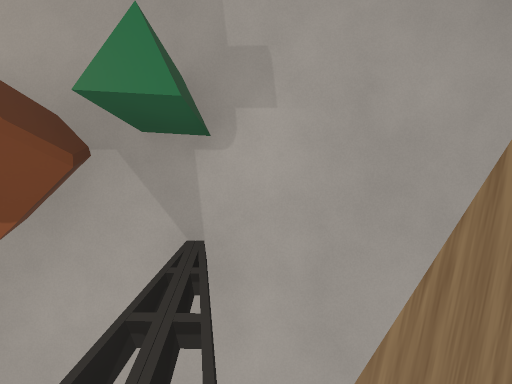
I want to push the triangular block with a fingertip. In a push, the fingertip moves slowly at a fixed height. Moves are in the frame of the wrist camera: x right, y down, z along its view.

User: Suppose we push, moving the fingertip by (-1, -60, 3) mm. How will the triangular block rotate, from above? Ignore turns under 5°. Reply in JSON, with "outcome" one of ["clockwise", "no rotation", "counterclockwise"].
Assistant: {"outcome": "counterclockwise"}

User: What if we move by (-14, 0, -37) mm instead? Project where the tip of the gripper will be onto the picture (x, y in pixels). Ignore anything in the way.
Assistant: (107, 285)
